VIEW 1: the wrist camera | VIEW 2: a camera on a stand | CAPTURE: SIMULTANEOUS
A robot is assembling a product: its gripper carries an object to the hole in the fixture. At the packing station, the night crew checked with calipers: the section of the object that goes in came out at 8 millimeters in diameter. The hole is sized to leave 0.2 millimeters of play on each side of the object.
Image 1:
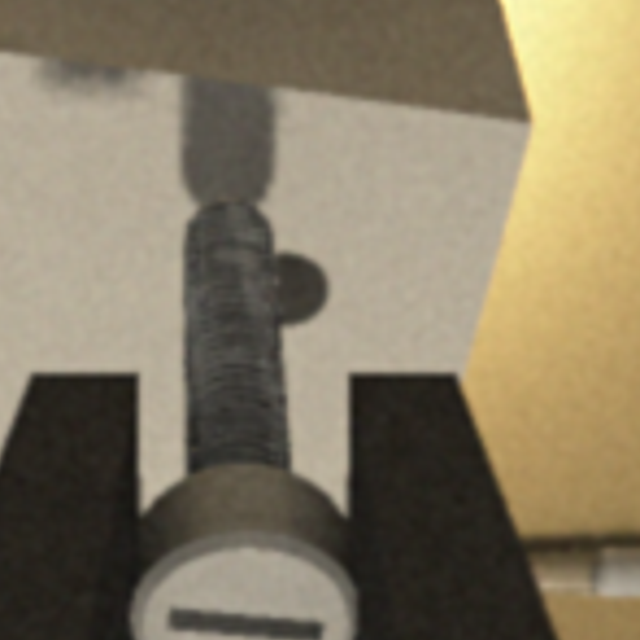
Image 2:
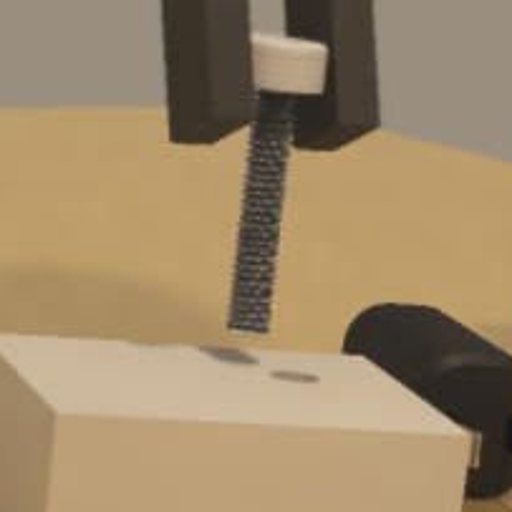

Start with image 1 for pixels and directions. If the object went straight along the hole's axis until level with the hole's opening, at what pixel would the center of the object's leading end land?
(228, 203)
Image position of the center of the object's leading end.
(228, 236)
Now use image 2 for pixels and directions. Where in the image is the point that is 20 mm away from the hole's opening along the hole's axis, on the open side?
(308, 257)
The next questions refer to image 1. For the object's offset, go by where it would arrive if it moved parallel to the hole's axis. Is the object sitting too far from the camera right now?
No
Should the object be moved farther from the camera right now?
Yes
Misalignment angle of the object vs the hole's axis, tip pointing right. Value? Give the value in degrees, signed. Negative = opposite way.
-1
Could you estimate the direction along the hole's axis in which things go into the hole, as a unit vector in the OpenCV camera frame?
[-0.01, -0.61, 0.79]
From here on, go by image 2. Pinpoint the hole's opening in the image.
(294, 376)
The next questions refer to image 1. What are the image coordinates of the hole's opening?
(283, 290)
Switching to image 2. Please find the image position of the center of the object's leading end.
(247, 332)
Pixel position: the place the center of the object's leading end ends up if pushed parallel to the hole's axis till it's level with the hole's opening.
(243, 363)
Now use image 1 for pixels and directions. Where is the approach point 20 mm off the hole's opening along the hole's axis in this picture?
(289, 432)
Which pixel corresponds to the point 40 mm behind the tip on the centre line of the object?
(241, 543)
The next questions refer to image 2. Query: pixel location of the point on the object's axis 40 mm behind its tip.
(276, 90)
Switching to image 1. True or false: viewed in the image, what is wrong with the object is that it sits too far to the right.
False
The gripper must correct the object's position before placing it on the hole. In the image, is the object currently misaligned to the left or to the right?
To the left
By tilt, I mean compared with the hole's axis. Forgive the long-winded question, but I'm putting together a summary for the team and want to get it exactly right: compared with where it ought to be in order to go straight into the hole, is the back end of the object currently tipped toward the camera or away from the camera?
Toward
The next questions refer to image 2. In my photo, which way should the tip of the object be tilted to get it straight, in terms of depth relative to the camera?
Away from the camera
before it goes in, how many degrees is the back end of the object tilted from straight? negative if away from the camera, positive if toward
-3°
